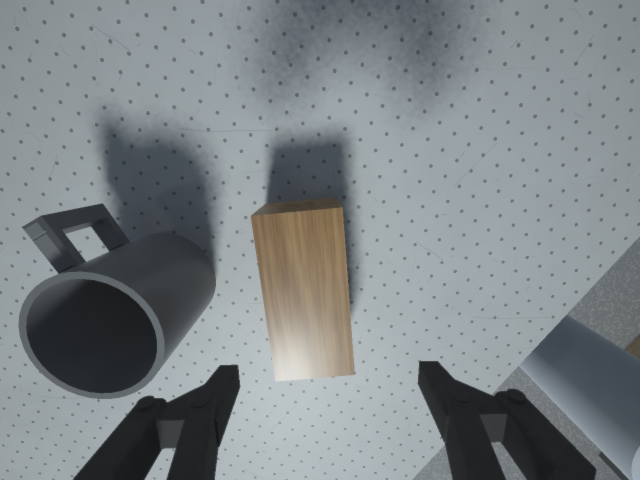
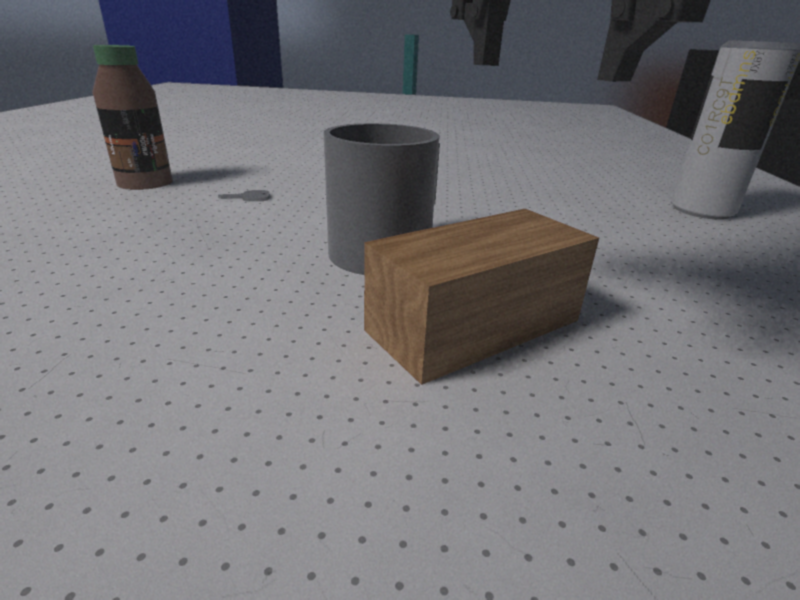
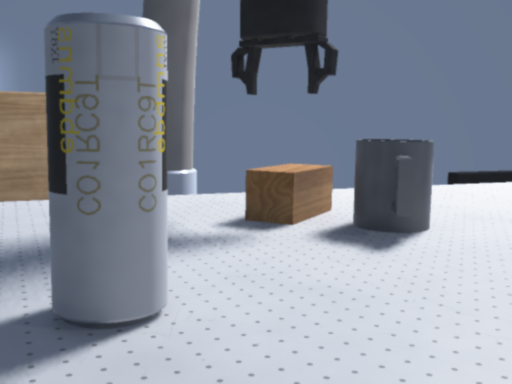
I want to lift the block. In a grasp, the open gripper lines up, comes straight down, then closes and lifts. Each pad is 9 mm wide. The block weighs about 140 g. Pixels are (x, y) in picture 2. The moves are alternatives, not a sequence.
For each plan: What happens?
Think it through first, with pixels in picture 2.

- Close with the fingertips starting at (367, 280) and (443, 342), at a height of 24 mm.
Way in: clear.
The fingers overlap it by 23 mm from their tips.
Width at the pads: 49 mm
Once gripped, the pads press on it about 5° from head-on.
Weight: about 140 g
Center of mass: (480, 284), 46 mm horizontally from the middle of where it's gripped
The pads can hold that.
Answer: It's held firmly, and lifts cleanly.

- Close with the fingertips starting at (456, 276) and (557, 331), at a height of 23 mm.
Way in: a finger hits the block at (459, 227).
Answer: A finger hits the block on the way in.

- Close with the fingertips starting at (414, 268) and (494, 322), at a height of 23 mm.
Way in: clear.
The fingers overlap it by 25 mm from their tips.
Width at the pads: 49 mm
Once gripped, the pads press on it about 5° from head-on.
Weight: about 140 g
Center of mass: (480, 284), 16 mm horizontally from the middle of where it's gripped
The pads can hold that.
Answer: It's held firmly, and lifts cleanly.
